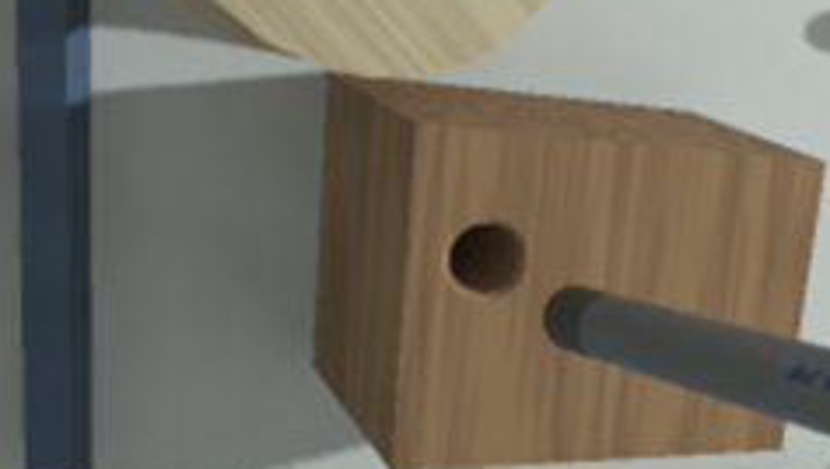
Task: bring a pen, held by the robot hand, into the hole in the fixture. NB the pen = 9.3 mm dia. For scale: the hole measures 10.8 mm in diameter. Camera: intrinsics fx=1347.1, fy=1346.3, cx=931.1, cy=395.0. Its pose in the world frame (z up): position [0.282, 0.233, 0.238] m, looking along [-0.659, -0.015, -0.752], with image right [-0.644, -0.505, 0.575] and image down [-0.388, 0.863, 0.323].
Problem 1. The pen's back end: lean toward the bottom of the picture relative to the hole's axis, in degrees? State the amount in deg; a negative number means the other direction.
-8

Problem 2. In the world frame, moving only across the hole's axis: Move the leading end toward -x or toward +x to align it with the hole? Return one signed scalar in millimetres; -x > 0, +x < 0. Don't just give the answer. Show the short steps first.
Move to the right ≈ -4.8 mm, along [-0.79, -0.62, 0.00]
Move toward the bottom of the picture ≈ -4.0 mm, along [-0.62, 0.79, 0.00]
x: -4.8 × -0.79 + -4.0 × -0.62 = 6.3 mm
Answer: -6.3

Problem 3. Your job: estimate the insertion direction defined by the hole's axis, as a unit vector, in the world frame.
[0.00, 0.00, -1.00]

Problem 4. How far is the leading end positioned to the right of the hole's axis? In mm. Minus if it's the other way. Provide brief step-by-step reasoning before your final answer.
Leading end at (570, 316), hole at (486, 260)
Gap along the axis ≈ 20.1 mm
Pushed straight in, it lands at (520, 279)
Its miss has a component of 31.8 px to the right
Scale that way ≈ 6.67 px/mm
Offset = 31.8 / 6.67 = 4.8 mm
Answer: +4.8

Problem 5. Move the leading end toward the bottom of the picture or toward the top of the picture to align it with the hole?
up

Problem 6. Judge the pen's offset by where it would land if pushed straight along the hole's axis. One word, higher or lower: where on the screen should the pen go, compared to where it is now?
higher

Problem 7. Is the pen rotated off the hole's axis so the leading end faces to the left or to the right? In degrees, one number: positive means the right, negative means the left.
-6
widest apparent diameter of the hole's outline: 74 px
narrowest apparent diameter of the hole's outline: 69 px
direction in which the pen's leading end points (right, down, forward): [-0.65, -0.17, 0.74]
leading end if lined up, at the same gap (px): (533, 296)
